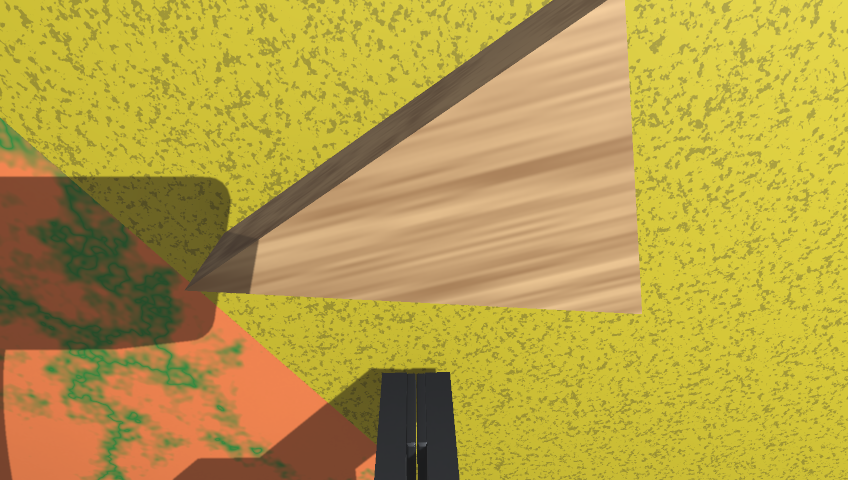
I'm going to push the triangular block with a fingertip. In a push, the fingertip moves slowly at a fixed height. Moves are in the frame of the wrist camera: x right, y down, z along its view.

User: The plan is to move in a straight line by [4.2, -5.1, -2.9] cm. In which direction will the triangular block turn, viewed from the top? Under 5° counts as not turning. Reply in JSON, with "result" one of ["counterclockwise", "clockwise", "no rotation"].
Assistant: {"result": "counterclockwise"}
